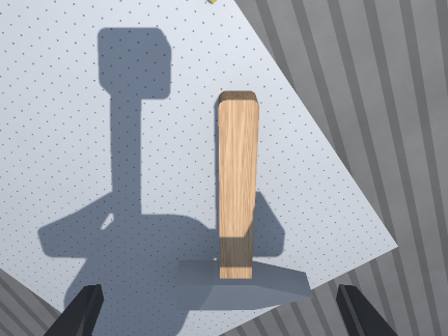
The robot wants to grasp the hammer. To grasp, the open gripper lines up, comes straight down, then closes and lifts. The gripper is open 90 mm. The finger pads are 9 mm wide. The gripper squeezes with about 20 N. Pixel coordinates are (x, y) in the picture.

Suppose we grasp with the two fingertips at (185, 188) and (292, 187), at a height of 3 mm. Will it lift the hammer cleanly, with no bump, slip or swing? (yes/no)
no
